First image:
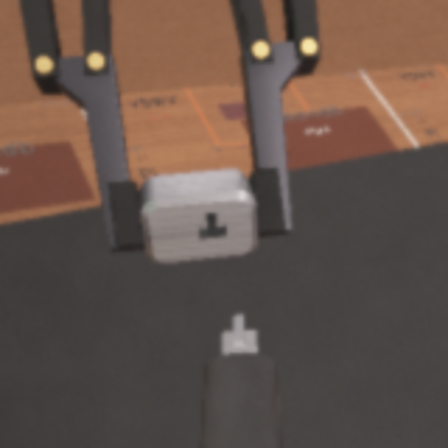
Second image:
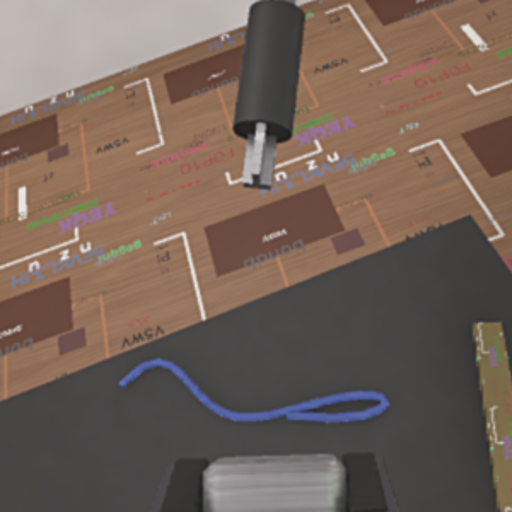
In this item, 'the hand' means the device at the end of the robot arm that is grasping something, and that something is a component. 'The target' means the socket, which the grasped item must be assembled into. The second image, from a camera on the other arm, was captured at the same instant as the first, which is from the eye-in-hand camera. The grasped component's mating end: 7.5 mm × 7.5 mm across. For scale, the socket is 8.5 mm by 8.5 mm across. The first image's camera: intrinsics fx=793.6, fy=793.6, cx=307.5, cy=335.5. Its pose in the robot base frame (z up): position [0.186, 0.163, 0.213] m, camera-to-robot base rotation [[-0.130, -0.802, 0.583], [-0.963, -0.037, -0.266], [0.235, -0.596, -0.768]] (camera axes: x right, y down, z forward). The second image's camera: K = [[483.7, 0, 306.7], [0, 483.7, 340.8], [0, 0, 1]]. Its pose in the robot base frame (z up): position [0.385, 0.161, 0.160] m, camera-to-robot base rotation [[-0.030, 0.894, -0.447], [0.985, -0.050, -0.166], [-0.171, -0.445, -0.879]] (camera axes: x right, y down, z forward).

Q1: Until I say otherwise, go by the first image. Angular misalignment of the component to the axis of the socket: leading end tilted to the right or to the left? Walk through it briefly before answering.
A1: Leading end at [239, 327]
30 mm back along its center line: [241, 422]
If it were straight, that would be at [259, 412]
The difference has a component of 19.9 px to the left
At about 5.1 px/mm, that's 19.9 / 5.1 = 3.9 mm
Its tail end leans asin(3.9 / 30) = 7° that way, so its leading end points to the right
Answer: right

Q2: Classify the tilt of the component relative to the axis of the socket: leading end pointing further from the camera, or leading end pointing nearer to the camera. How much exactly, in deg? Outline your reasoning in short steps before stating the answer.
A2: Leading end at [239, 327]
30 mm back along its center line: [241, 422]
If it were straight, that would be at [259, 412]
The difference has a component of 6.9 px further from the camera
At about 3.84 px/mm, that's 6.9 / 3.84 = 1.8 mm
Its tail end leans asin(1.8 / 30) = 3° that way, so its leading end points nearer to the camera
Answer: 3° nearer

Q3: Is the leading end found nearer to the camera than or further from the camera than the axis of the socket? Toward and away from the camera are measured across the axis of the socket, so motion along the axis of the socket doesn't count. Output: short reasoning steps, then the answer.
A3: The first image: leading end at [239, 327], socket at [212, 225]
The second image: leading end at [256, 181], socket at [262, 460]
Let g be the gap along the axis, d the offset away from the first image's camera, and s the offset to the right in the first image
s ≈ 0.9 mm
In the first image it looks 23.7 mm out along the axis: 0.46 g + 0.89 d = 23.7
In the second image it looks 68.9 mm out along the axis: 0.99 g + 0.1 d - 0.01 s = 68.9
Solving: g = 70.6 mm, d = -9.9 mm
Answer: nearer
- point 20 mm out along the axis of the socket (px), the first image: [219, 257]
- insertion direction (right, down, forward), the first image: [-0.20, -0.56, 0.80]
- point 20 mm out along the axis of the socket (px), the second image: [260, 381]
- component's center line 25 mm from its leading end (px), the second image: [267, 96]
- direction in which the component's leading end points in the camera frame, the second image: [-0.09, 0.97, -0.21]
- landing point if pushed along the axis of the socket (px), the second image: [260, 464]
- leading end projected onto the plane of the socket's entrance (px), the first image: [208, 197]

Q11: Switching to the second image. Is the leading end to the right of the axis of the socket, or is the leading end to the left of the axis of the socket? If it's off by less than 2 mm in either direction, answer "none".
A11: none
